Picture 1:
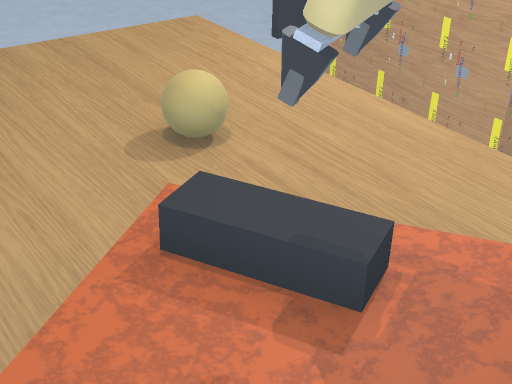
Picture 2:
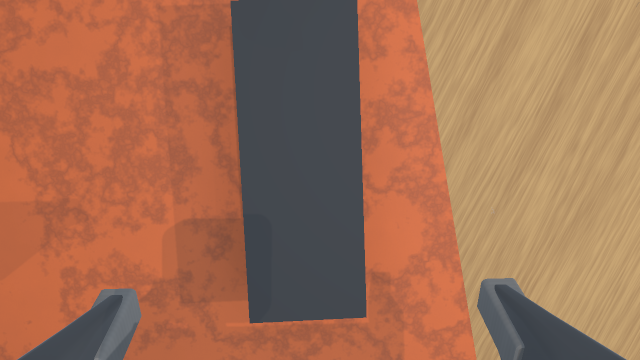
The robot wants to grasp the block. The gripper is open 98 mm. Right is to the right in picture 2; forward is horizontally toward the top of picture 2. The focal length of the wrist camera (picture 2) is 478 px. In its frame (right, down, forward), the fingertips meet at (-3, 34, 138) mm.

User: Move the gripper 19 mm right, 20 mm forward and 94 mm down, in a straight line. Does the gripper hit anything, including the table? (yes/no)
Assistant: no
